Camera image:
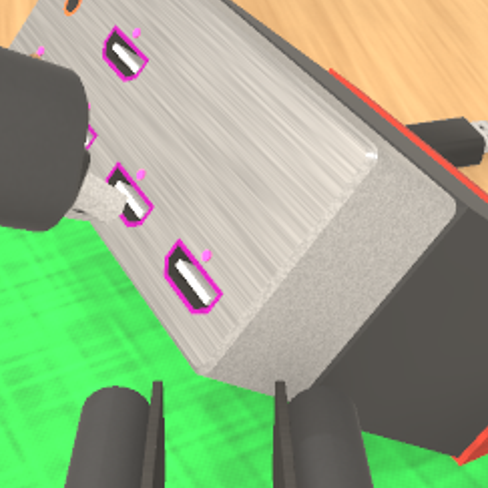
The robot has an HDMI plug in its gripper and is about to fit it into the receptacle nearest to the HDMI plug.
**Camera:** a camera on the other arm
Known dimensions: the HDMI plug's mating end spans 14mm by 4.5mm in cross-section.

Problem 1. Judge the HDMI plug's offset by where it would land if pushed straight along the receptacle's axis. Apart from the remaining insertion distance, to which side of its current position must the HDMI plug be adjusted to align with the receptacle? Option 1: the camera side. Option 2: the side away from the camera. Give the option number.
2

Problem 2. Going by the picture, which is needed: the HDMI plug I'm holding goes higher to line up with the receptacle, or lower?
lower

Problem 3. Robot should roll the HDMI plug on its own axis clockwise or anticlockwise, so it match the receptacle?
clockwise

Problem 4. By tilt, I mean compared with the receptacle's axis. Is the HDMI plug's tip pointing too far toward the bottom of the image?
Yes

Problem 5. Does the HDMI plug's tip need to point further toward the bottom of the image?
No

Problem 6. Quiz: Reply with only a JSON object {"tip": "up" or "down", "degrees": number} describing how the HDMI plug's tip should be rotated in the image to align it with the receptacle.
{"tip": "up", "degrees": 6}
